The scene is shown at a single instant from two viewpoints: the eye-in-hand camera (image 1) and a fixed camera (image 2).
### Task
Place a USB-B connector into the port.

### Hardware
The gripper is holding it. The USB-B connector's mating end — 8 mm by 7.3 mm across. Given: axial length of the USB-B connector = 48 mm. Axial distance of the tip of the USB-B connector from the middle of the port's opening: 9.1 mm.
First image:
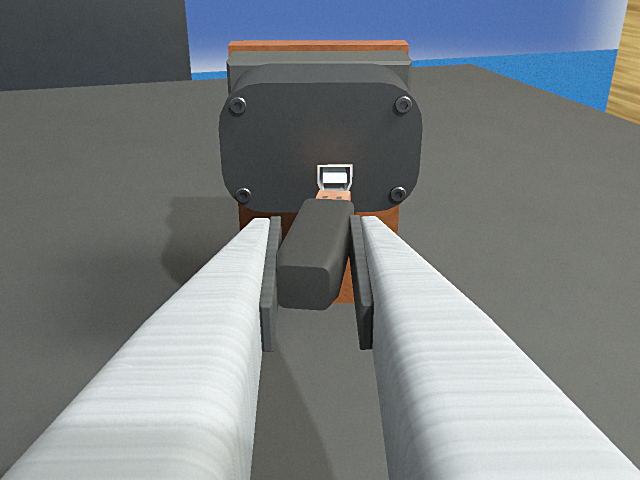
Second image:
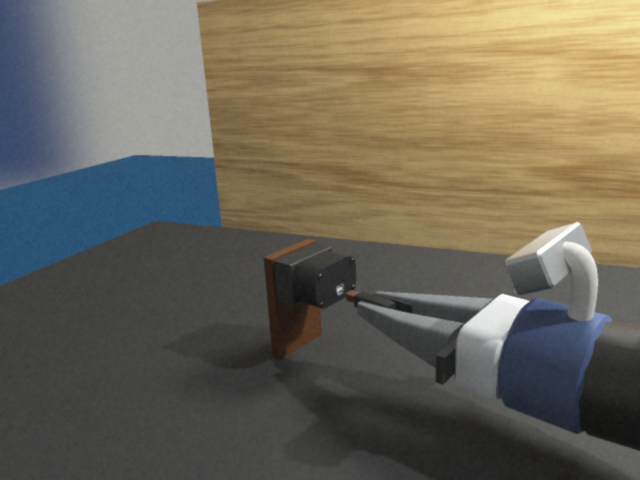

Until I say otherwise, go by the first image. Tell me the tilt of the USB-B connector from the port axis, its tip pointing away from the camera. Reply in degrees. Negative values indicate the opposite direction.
+4

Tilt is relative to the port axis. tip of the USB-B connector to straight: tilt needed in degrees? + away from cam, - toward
-4°

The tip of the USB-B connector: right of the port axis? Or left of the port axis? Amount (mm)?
left, 1 mm

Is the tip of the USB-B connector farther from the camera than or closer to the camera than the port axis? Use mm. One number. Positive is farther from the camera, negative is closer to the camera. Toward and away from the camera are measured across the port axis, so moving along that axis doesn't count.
+3

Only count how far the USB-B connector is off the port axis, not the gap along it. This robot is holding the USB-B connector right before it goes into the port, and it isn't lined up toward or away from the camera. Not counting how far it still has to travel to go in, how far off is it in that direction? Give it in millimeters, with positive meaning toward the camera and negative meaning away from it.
-3 mm

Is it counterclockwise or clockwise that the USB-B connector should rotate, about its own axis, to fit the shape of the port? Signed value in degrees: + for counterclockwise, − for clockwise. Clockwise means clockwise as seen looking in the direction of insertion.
-1
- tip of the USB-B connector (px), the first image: [334, 203]
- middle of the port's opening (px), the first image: [334, 180]
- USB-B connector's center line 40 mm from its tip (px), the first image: [310, 269]
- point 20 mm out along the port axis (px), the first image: [337, 209]
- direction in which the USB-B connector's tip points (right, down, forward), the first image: [0.15, -0.38, 0.91]
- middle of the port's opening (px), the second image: [340, 289]
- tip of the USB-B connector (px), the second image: [348, 295]
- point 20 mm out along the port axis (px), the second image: [359, 295]
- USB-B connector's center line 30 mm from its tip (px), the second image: [374, 304]
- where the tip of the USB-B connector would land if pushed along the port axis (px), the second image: [340, 293]
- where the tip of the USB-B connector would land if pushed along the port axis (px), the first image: [333, 190]
